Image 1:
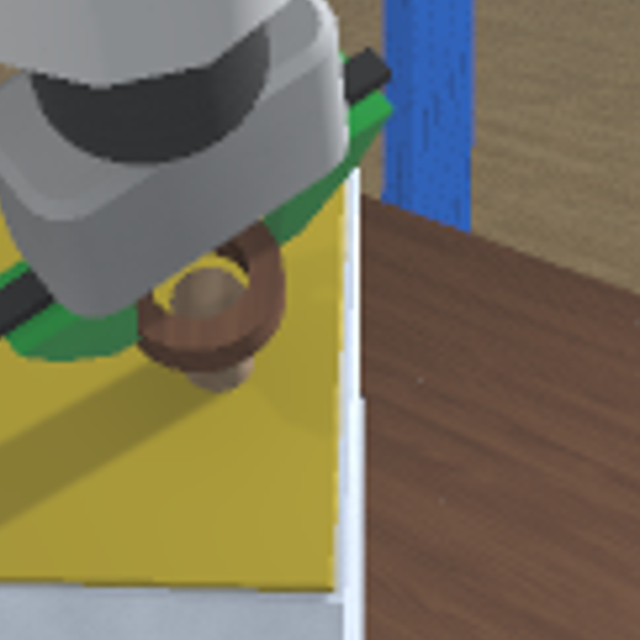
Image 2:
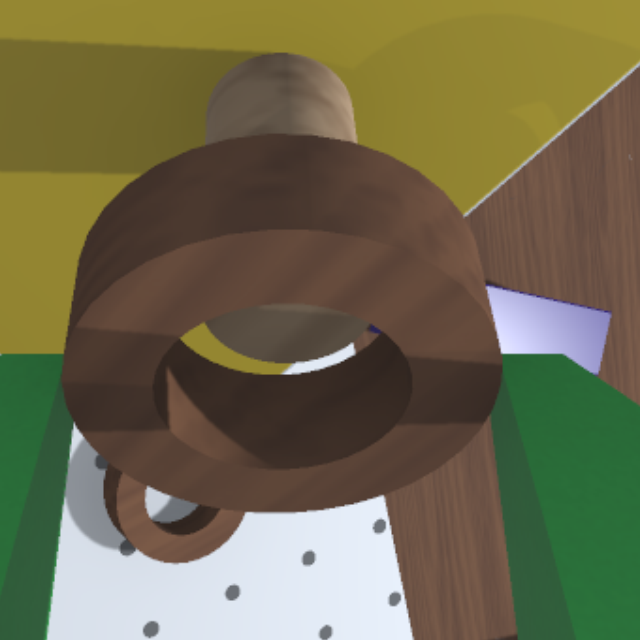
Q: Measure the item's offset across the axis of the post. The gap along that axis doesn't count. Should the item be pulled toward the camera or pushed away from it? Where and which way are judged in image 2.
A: pushed

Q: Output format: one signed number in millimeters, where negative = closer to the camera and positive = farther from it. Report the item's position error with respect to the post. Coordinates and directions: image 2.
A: -1.3

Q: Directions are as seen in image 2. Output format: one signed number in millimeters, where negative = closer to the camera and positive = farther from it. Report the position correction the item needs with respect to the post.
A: 1.3

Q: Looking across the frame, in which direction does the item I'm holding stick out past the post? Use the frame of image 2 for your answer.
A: To the left.

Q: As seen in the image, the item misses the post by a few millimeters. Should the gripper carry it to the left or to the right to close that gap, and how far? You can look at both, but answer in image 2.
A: To the right, 1.0 mm
